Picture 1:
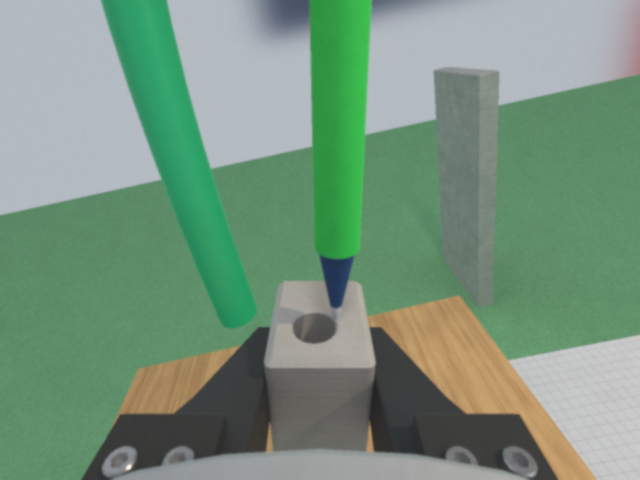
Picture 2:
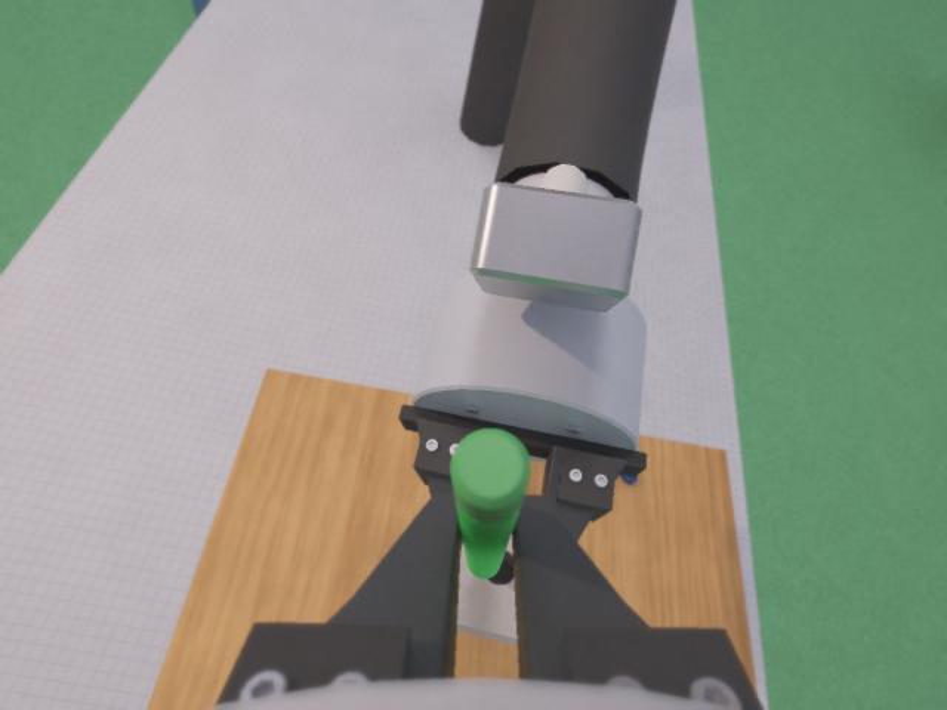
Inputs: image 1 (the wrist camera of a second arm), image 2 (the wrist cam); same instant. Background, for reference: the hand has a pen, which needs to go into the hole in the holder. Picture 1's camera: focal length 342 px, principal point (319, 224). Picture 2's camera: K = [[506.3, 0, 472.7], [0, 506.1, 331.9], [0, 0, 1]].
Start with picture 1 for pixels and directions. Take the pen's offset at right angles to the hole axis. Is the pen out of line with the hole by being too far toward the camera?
No

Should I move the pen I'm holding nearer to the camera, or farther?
I should move it nearer.

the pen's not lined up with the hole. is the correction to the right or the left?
to the left

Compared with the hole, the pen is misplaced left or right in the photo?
Right
